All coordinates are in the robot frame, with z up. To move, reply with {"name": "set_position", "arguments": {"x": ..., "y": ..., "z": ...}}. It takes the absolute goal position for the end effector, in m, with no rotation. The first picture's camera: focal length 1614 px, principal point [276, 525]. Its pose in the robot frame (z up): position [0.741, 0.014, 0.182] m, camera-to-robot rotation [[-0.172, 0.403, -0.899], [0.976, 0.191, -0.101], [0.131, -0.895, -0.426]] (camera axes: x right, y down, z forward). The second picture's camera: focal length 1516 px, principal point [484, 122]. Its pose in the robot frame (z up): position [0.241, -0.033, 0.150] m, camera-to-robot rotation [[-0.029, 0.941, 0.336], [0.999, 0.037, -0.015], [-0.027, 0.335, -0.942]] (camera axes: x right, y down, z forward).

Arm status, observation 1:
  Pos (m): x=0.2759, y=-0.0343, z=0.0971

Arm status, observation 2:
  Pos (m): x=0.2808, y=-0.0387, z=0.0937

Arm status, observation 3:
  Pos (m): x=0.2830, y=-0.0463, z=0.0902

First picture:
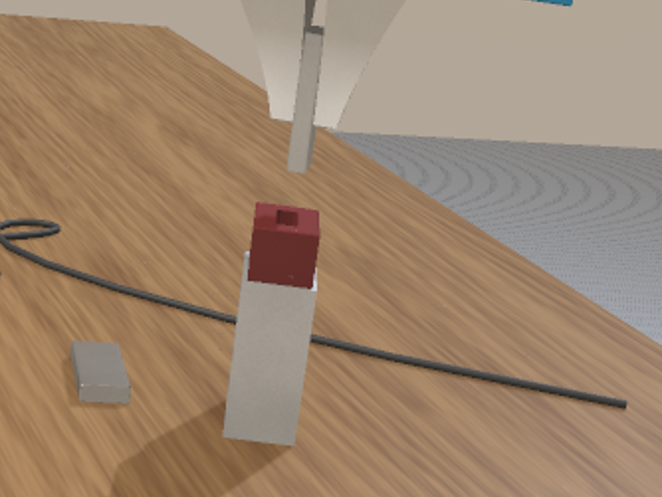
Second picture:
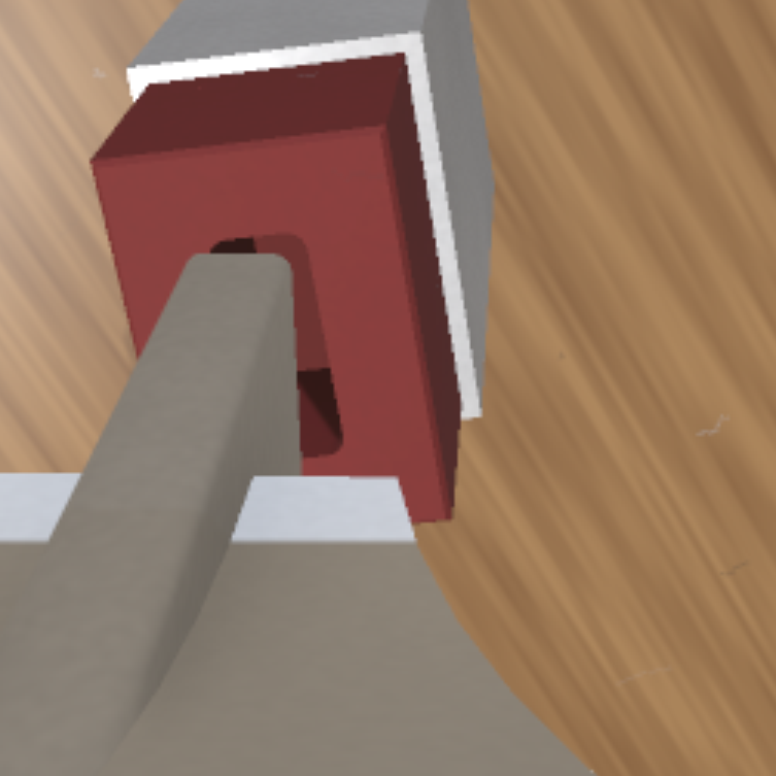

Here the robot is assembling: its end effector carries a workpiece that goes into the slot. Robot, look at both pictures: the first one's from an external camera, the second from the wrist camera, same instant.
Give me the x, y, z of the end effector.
x=0.2830, y=-0.0463, z=0.0902
